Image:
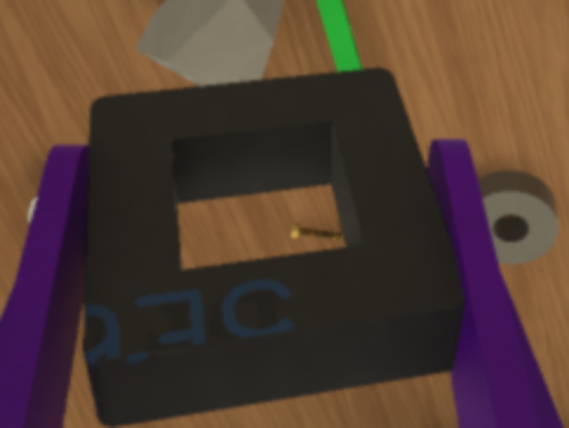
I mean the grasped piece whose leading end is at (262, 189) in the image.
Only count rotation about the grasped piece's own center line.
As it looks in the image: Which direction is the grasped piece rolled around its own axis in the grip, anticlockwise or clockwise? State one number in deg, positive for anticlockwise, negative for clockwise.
7
